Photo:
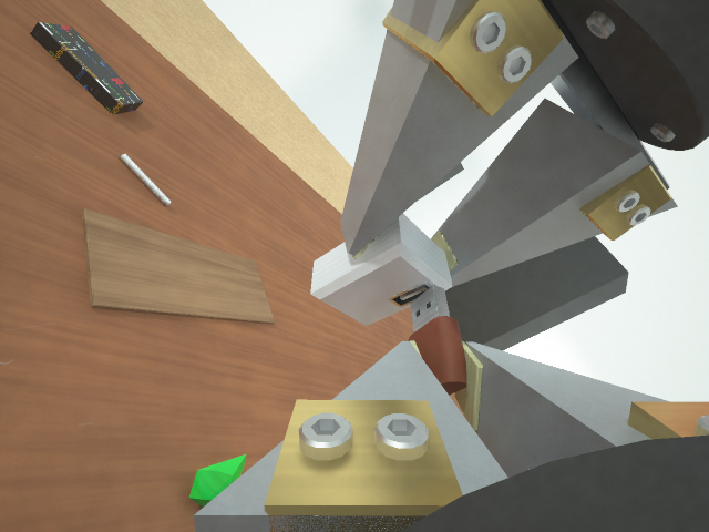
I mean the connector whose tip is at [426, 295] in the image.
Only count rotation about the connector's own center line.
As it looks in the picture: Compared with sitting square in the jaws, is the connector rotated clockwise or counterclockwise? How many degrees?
Clockwise, 28 deg
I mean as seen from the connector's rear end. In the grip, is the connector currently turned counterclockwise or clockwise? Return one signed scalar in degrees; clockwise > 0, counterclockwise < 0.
28
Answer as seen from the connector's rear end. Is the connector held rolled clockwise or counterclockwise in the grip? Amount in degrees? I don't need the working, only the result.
Clockwise, 28 deg
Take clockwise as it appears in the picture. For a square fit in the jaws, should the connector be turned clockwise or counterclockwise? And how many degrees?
Counterclockwise, 28 deg
